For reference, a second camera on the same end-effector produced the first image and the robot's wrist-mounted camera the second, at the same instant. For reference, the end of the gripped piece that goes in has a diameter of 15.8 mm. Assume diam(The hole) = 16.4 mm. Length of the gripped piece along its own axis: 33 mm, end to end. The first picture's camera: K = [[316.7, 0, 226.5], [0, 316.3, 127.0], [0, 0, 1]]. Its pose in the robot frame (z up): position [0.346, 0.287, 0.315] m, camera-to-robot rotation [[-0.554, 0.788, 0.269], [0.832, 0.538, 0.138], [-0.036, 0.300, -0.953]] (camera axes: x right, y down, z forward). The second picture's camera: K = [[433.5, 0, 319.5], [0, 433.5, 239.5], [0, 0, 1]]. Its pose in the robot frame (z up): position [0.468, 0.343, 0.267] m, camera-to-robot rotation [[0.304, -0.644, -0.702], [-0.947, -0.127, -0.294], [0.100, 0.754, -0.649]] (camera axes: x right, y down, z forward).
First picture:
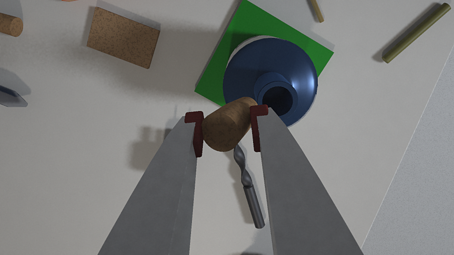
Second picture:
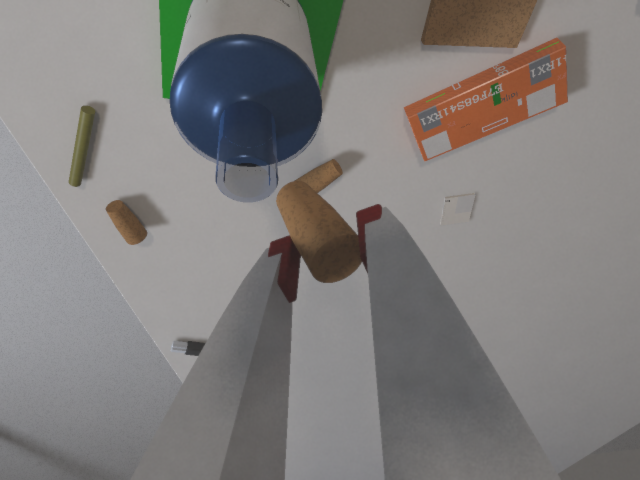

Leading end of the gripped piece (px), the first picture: (246, 108)
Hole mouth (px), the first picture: (277, 101)
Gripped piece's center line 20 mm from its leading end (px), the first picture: (231, 122)
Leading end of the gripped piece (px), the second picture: (294, 197)
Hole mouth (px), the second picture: (247, 180)
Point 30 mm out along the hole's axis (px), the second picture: (246, 245)
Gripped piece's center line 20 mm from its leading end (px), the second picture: (319, 232)
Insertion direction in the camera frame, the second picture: [-0.10, -0.75, 0.65]
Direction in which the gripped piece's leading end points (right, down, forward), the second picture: [-0.41, -0.58, 0.70]
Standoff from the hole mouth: 15.3 mm
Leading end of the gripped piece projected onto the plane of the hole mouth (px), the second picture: (291, 167)
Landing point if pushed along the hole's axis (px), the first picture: (246, 101)

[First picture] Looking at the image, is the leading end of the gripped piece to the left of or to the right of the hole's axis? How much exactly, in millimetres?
16.7 mm left

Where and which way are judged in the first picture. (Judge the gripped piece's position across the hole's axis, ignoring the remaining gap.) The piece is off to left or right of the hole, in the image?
Left

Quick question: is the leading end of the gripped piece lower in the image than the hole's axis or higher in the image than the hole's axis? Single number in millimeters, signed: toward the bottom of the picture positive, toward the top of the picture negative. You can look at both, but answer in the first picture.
0.4

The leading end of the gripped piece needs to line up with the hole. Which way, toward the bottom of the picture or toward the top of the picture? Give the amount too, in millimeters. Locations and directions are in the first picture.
0.4 mm up

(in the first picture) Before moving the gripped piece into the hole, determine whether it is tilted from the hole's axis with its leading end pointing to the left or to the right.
Right

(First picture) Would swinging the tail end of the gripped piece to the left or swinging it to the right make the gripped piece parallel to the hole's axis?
Right

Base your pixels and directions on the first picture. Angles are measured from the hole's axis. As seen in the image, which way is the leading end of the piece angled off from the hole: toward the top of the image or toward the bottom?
top

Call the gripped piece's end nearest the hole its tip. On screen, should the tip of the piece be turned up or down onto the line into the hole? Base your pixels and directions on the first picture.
down

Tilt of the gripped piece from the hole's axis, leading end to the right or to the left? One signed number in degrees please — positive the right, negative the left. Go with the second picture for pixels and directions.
-18

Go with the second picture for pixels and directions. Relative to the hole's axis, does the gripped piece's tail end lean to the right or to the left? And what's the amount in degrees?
18° right
